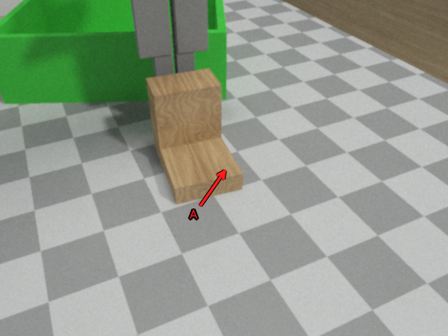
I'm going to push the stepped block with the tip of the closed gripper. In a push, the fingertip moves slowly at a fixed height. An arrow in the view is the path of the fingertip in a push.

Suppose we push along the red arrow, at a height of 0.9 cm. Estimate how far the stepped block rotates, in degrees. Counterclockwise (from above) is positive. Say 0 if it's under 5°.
13

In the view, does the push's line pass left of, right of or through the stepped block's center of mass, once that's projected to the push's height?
Right of it

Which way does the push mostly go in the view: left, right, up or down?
up

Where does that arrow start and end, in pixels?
From (200, 205) to (224, 171)
